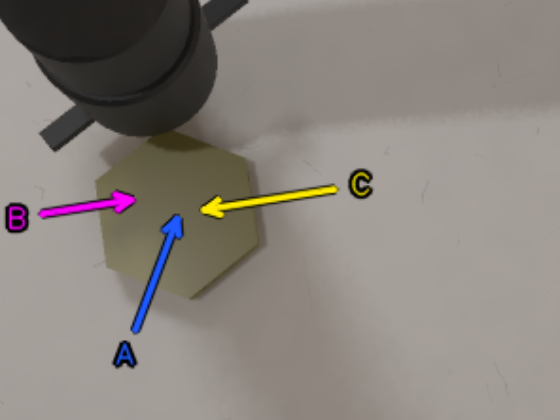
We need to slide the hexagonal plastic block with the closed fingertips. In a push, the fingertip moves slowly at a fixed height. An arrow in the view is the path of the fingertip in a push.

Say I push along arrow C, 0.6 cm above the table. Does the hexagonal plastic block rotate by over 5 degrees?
No
